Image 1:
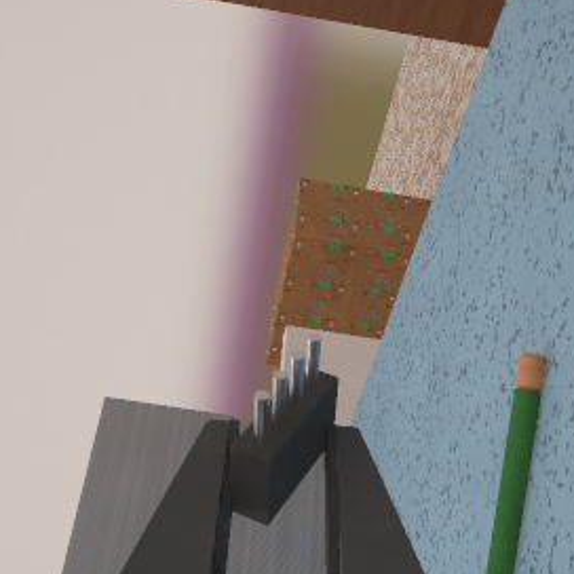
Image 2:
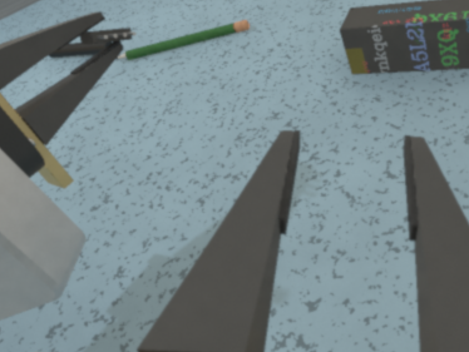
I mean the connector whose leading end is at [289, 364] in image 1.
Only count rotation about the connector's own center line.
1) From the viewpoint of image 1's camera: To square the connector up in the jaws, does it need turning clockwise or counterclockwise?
counterclockwise

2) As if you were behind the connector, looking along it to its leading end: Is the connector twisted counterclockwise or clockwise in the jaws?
counterclockwise
